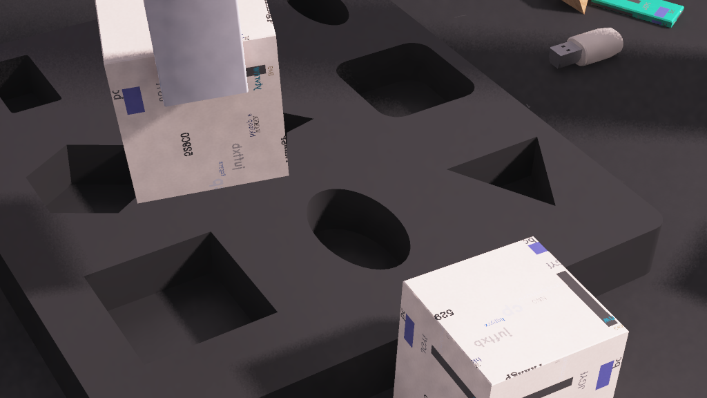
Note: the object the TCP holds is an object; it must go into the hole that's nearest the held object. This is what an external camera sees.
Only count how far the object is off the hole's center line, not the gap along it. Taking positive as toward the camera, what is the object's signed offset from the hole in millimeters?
-17.3 mm

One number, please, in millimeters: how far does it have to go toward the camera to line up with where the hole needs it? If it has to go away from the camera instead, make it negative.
+17.3 mm

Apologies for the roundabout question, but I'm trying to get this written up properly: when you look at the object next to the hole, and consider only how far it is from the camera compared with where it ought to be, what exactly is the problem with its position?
It's too far from the camera

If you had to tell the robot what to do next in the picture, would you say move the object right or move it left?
I'd say move it left.

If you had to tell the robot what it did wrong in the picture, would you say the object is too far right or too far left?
I'd say it's too far right.

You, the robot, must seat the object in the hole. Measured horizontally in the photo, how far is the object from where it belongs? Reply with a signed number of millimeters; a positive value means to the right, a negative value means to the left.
+9.8 mm

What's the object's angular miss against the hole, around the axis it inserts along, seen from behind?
19 degrees clockwise

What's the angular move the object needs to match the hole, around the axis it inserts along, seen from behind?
19 degrees counterclockwise

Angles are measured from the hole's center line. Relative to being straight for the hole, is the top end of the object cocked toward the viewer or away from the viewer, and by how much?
Toward the viewer, 12°

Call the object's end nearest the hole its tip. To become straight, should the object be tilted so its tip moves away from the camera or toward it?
It should be tilted so its tip moves toward the camera.

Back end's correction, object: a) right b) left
a

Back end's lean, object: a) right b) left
b
